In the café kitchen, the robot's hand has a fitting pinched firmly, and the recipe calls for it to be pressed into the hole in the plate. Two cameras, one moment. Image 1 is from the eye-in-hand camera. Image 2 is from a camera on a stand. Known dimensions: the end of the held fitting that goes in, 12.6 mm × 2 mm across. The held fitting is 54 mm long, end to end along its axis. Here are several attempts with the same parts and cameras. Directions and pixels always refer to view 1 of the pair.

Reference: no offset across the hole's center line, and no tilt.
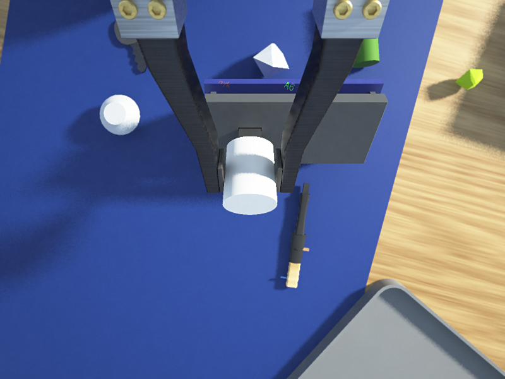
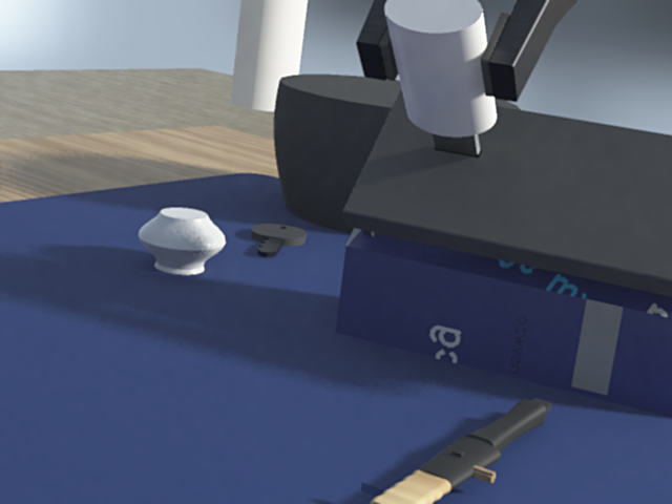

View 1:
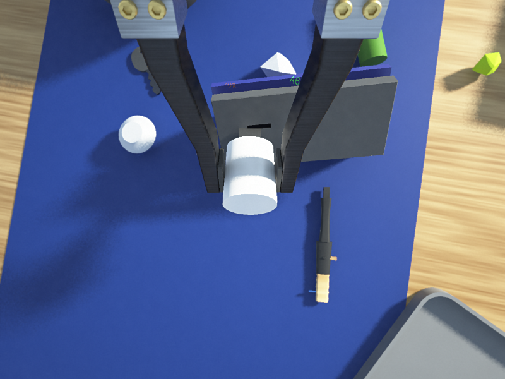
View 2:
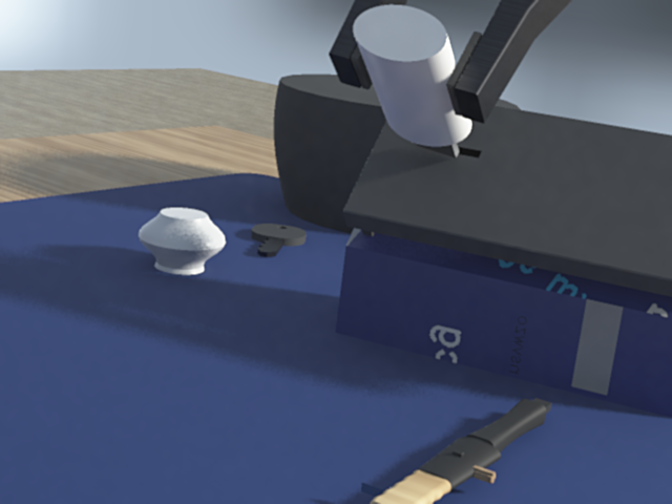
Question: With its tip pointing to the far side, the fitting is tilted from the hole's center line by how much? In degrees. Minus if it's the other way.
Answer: -8
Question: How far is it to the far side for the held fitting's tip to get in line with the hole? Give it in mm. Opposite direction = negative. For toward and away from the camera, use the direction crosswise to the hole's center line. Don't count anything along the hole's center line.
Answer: -1.8
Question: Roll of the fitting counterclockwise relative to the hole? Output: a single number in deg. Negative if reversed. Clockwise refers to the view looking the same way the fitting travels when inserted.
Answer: -8
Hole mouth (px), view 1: x=259, y=126
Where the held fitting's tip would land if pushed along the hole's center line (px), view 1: x=249, y=129
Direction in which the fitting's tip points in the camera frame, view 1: [0.00, -0.75, 0.66]

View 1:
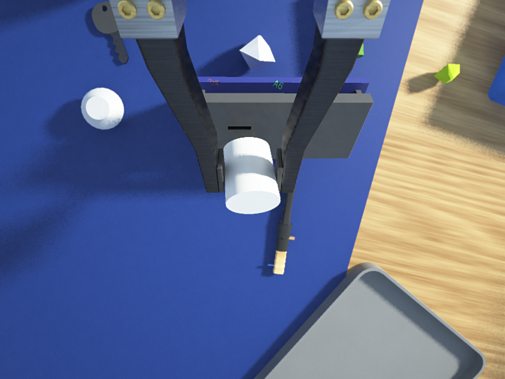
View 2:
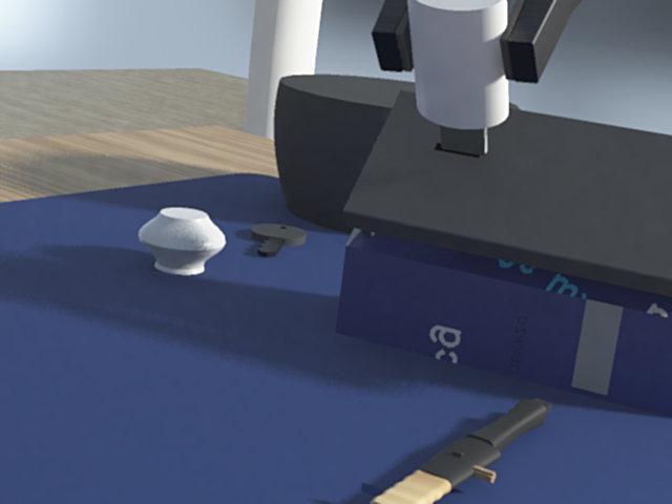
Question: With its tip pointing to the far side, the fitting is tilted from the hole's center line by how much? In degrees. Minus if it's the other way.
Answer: 7
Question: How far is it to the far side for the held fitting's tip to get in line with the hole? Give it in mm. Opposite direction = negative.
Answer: -1.4
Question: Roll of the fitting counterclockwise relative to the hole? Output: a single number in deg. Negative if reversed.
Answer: 2
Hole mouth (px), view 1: x=239, y=128
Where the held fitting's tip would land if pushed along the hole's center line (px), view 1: x=244, y=129
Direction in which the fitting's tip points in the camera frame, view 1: [-0.09, -0.71, 0.70]

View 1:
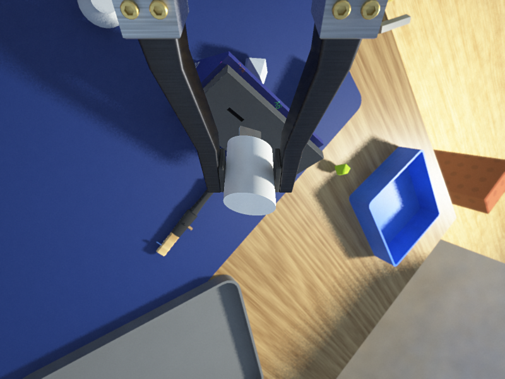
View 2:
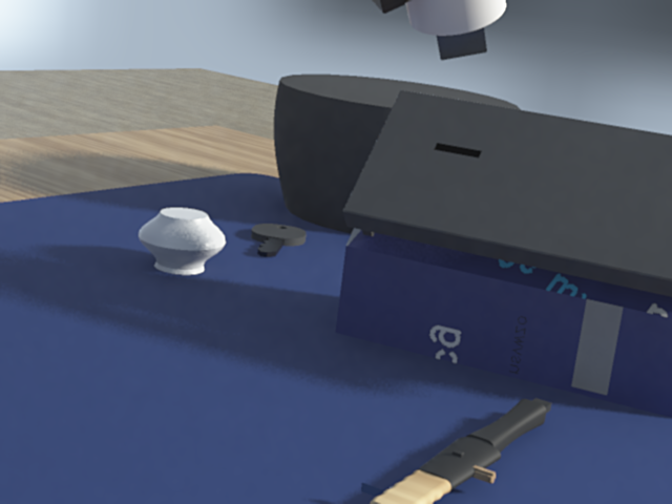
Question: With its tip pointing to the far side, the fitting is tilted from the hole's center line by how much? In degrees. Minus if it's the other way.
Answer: 0
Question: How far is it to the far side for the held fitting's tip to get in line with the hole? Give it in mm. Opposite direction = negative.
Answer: 8.8
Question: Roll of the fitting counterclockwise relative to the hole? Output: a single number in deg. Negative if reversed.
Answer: 26
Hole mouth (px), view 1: x=235, y=114
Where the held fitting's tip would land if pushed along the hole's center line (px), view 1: x=249, y=103
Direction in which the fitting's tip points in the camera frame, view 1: [0.00, -0.75, 0.66]

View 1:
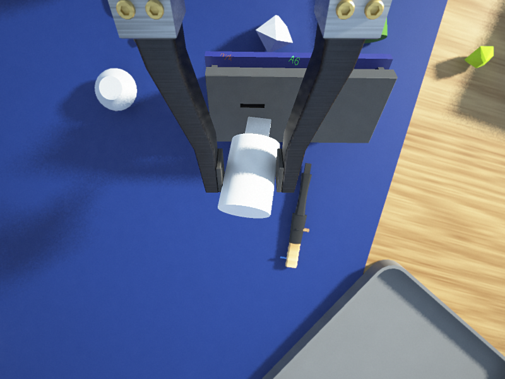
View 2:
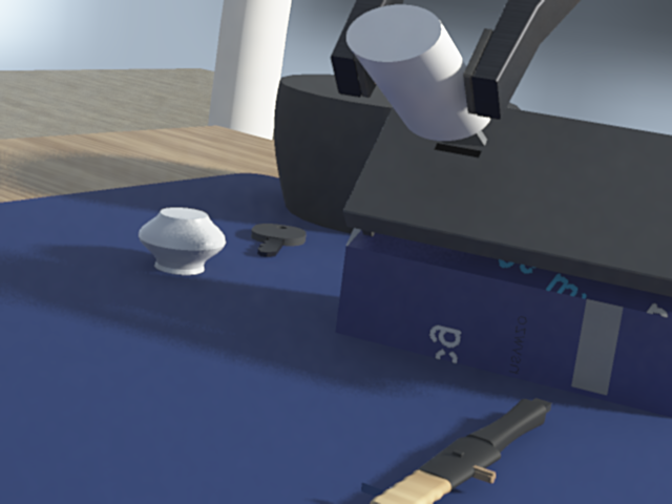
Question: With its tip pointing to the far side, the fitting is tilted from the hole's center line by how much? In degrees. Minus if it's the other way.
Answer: -13
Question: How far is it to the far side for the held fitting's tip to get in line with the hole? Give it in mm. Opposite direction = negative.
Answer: -2.8
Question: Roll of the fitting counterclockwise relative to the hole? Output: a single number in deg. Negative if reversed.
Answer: 1
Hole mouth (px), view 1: x=252, y=105
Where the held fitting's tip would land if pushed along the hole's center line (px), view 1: x=259, y=109
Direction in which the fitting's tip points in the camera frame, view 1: [0.15, -0.89, 0.42]
